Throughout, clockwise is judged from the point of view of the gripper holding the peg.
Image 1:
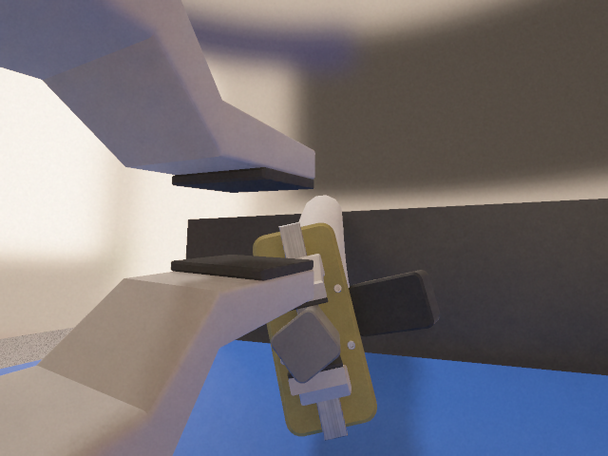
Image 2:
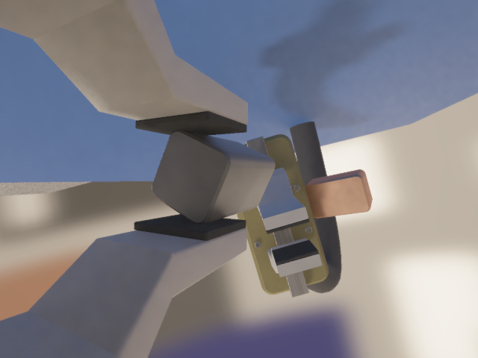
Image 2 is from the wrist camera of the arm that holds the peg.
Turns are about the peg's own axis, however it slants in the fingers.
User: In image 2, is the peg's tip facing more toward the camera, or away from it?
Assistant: away
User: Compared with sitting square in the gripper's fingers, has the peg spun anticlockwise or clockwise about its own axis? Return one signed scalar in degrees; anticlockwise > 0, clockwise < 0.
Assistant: -25
